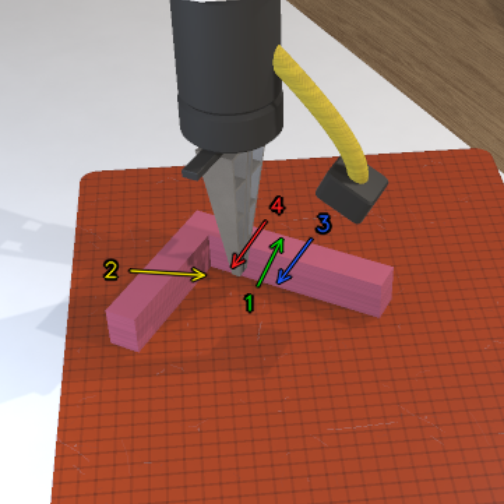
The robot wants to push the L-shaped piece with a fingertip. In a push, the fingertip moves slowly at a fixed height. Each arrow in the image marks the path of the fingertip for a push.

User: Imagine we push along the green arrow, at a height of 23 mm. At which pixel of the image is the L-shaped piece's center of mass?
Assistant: (237, 272)

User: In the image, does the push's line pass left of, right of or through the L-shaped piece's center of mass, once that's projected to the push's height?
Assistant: Right of it

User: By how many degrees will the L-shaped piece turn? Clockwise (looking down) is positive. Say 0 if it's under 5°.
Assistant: -14
